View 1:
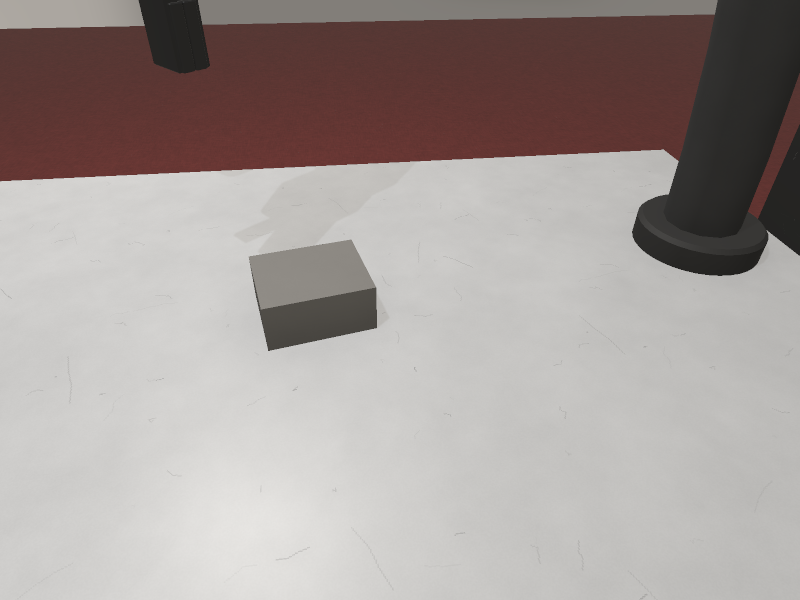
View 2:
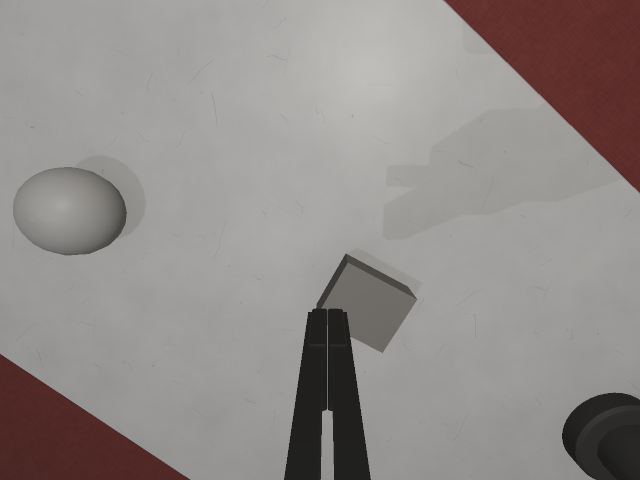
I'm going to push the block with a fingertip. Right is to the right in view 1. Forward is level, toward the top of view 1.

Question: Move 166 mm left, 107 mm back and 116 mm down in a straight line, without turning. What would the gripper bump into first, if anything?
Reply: The ball
